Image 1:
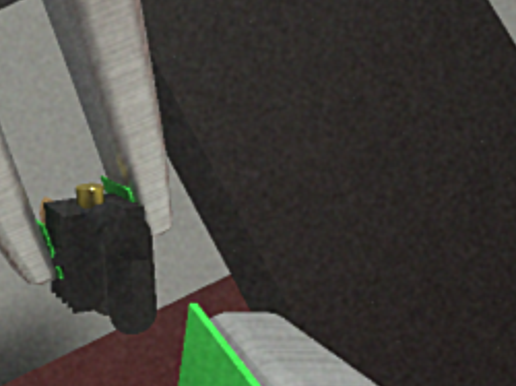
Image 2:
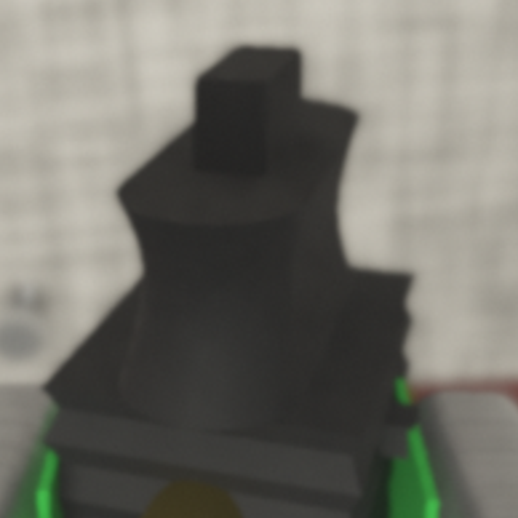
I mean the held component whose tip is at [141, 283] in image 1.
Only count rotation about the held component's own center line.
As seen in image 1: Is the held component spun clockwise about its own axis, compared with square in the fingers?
Yes
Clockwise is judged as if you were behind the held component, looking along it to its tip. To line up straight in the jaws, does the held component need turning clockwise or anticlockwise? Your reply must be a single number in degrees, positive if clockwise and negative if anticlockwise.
15
